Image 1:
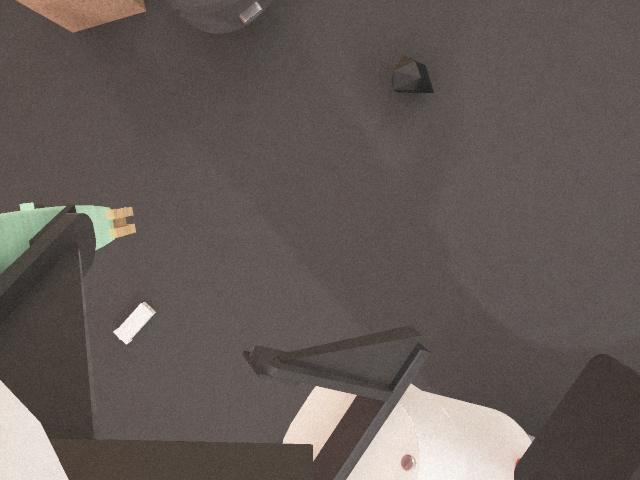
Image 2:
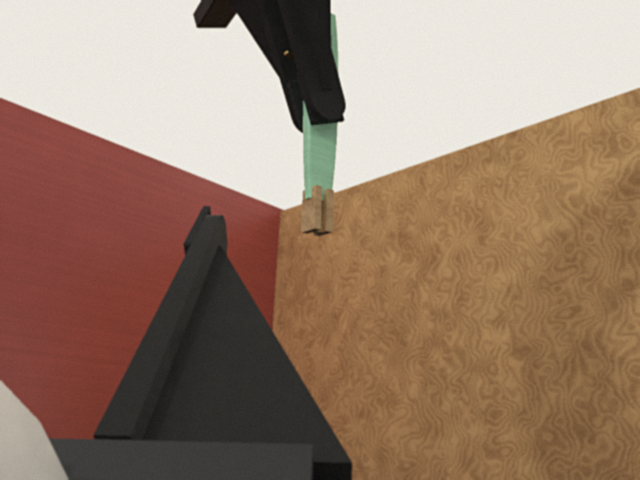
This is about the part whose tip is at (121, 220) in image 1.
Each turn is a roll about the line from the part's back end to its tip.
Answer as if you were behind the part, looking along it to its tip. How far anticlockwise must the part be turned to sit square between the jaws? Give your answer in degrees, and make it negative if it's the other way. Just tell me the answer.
-7
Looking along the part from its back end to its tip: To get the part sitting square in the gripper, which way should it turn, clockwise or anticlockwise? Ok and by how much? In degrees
clockwise, 7°
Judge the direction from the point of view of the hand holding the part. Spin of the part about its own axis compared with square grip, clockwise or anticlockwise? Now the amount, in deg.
anticlockwise, 7°
